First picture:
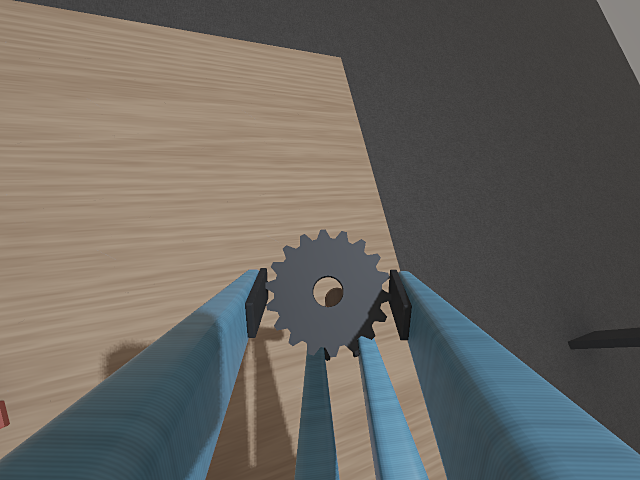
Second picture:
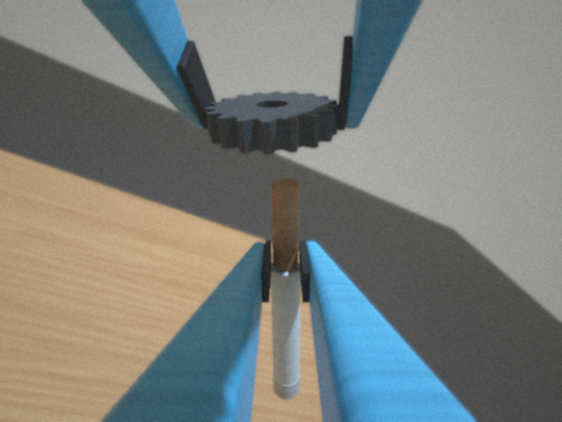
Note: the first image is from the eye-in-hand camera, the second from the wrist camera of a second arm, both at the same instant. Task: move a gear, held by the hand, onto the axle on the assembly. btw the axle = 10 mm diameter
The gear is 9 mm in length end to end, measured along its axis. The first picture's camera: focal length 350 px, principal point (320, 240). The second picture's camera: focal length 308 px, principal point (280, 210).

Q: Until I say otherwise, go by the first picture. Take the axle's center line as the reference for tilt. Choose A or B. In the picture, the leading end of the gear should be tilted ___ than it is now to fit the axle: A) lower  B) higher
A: A
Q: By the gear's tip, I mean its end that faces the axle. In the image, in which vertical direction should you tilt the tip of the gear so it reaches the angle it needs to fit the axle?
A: Down
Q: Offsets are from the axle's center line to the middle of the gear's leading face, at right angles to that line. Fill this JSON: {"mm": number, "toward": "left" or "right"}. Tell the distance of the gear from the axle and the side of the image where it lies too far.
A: {"mm": 3.7, "toward": "left"}
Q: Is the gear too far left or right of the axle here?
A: left
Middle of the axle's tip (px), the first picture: (337, 299)
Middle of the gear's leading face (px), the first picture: (328, 292)
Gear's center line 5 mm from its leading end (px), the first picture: (328, 291)
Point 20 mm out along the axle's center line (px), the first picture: (338, 290)
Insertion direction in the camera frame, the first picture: [0.02, 0.32, 0.95]
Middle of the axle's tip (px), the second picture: (284, 182)
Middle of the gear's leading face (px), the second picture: (273, 131)
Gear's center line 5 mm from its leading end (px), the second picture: (272, 116)
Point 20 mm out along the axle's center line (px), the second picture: (284, 123)
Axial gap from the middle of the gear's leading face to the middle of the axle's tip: 17.5 mm
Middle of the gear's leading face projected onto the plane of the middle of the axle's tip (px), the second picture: (274, 182)
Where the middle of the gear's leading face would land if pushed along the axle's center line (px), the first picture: (328, 299)
